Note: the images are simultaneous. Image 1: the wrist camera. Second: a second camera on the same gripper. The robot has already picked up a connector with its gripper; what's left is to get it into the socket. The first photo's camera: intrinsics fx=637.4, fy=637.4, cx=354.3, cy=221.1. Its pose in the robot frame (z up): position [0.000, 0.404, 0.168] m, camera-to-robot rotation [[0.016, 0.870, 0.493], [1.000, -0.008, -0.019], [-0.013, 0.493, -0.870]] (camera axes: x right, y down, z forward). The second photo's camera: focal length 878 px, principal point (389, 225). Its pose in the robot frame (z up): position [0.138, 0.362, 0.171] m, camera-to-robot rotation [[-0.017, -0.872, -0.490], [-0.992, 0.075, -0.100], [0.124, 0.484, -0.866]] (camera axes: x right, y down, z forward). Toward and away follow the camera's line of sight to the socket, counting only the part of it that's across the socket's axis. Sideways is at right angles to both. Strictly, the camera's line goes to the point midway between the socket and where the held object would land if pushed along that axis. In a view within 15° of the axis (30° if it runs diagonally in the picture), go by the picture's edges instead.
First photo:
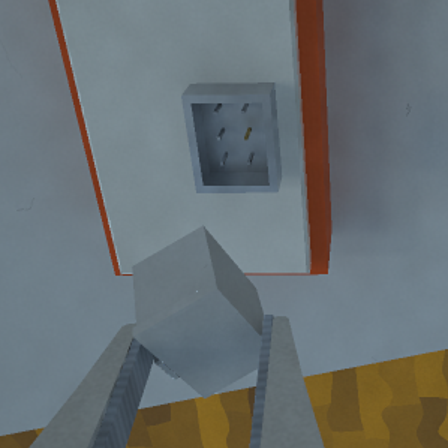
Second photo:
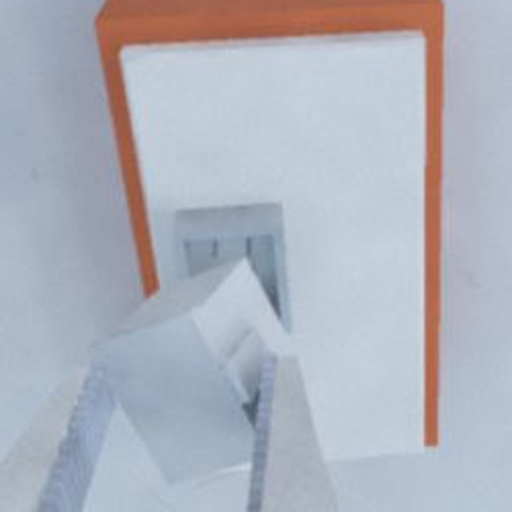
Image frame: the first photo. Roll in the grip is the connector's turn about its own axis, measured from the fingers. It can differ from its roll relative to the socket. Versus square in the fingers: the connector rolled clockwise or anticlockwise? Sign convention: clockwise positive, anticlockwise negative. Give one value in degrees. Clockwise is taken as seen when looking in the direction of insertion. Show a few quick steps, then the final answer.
Across its leading end, its midline runs from (163, 296) to (230, 257)
Square in the fingers, that would run from (156, 285) to (236, 268)
So it's rolled about 24° anticlockwise
So: -24
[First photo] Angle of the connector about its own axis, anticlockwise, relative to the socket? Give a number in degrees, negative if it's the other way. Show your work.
Across its leading end, its midline runs from (163, 296) to (230, 257)
Matched to the socket, that would run from (156, 284) to (236, 268)
So it's rolled about 24° anticlockwise
So: 24
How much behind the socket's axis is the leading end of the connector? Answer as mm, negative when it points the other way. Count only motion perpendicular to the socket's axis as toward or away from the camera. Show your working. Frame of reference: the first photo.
The first photo: leading end at (197, 276), socket at (231, 145)
The second photo: leading end at (233, 331), socket at (234, 285)
Let g be the gap along the axis, d the offset away from the first photo's camera, and s the offset to the right in the first photo
s ≈ 3.9 mm
In the first photo it looks 24.6 mm out along the axis: 0.43 g + 0.9 d - 0.03 s = 24.6
In the second photo it looks 6.4 mm out along the axis: 0.54 g - 0.8 d - 0.27 s = 6.4
Solving: g = 31.9 mm, d = 12.2 mm
So: 12.2
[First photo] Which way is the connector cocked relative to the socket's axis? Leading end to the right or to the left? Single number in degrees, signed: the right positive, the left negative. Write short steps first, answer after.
Leading end at (197, 276)
10 mm back along its center line: (204, 313)
If it were straight, that would be at (183, 309)
The difference has a component of 20.4 px to the right
At about 5.89 px/mm, that's 20.4 / 5.89 = 3.5 mm
Its tail end leans asin(3.5 / 10) = 20° that way, so its leading end points to the left
So: -20
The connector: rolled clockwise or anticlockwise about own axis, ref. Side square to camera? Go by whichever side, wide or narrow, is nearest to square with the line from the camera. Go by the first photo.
Anticlockwise
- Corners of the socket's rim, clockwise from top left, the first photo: (190, 103), (261, 102), (269, 185), (203, 186)
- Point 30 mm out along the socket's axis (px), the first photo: (201, 211)
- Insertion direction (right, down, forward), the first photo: [0.01, -0.49, 0.87]
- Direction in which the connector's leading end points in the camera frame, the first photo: [-0.31, -0.58, 0.76]
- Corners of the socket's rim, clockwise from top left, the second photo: (183, 241), (272, 234), (281, 326), (197, 333)
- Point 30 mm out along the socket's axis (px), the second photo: (228, 396)
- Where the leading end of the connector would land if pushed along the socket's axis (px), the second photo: (239, 221)
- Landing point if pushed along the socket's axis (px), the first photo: (228, 197)
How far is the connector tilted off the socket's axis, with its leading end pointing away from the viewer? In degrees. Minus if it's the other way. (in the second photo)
5
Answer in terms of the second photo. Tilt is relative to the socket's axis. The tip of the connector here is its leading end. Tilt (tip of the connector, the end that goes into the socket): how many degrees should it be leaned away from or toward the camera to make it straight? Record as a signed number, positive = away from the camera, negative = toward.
-5°
